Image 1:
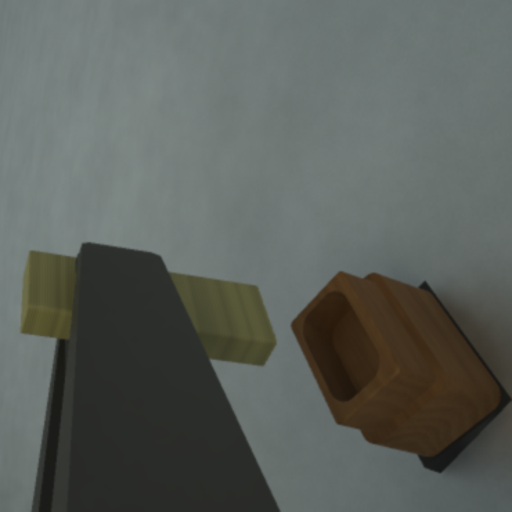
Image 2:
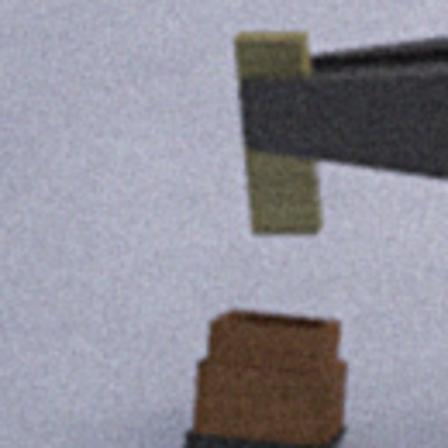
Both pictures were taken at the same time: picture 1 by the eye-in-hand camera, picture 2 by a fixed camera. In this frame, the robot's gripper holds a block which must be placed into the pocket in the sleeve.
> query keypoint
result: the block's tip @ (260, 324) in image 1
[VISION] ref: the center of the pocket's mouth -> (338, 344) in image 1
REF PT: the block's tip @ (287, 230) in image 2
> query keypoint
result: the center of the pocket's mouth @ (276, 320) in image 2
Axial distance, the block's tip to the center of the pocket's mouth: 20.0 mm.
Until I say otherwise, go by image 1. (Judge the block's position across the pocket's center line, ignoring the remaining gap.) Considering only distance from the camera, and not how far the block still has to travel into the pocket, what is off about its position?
It is too close to the camera
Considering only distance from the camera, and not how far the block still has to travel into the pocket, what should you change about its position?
Move it farther from the camera
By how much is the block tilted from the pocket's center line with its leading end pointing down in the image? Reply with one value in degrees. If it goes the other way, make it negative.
-8
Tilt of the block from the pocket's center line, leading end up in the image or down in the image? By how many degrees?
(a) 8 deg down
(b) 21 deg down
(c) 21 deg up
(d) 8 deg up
d
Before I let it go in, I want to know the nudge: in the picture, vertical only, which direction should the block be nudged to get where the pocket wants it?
Up
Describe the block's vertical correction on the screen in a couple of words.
Move it up
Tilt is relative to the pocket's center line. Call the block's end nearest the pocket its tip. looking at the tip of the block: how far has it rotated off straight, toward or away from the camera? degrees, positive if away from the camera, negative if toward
-13°
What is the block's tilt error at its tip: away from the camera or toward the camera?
The tip is off by 13° toward the camera.
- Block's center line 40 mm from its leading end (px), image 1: (48, 293)
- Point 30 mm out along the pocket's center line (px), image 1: (214, 307)
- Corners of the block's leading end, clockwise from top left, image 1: (257, 283), (278, 342), (263, 368), (244, 308)
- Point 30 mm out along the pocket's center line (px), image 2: (285, 184)
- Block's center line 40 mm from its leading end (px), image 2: (272, 53)
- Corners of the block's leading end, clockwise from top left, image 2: (258, 224), (324, 225), (316, 236), (250, 235)
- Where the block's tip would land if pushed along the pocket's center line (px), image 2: (281, 320)
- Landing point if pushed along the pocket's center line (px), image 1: (340, 348)
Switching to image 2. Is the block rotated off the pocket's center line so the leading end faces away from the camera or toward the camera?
Away
